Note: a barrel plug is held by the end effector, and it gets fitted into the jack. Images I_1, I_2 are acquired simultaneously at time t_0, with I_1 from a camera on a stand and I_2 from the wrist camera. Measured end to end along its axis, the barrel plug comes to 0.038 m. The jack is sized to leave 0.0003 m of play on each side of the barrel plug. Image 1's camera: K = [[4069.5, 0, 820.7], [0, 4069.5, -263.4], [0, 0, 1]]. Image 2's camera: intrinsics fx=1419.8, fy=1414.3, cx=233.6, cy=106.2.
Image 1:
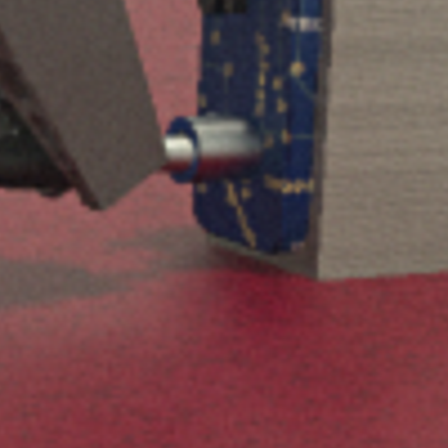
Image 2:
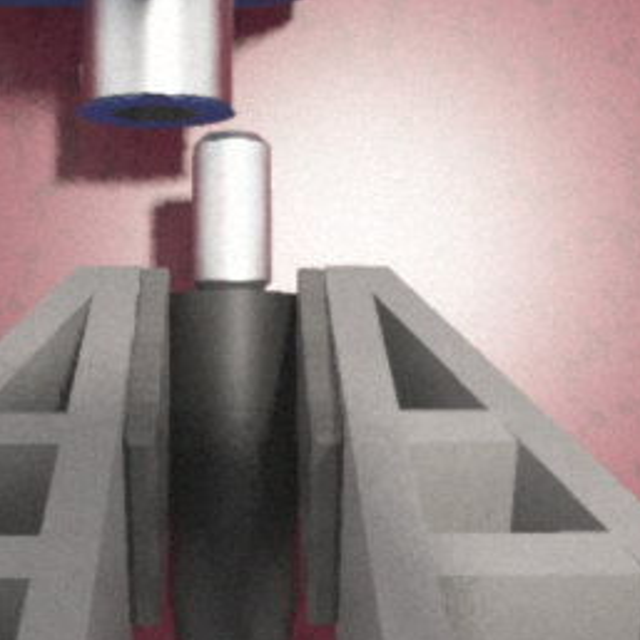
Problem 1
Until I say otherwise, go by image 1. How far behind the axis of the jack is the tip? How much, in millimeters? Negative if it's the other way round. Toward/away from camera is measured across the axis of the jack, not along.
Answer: -5.2
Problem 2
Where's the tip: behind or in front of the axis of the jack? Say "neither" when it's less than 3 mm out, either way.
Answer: In front
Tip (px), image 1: [188, 153]
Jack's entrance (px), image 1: [181, 150]
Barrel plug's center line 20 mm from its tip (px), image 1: [74, 158]
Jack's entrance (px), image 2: [157, 113]
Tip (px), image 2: [231, 135]
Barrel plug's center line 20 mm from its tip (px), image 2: [233, 429]
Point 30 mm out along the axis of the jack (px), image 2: [154, 560]
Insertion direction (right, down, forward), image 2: [0.00, -0.98, 0.20]
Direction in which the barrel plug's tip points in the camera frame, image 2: [0.00, -0.98, 0.20]
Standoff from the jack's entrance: 1.6 mm
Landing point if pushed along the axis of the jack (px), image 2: [231, 112]
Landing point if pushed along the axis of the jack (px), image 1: [197, 153]
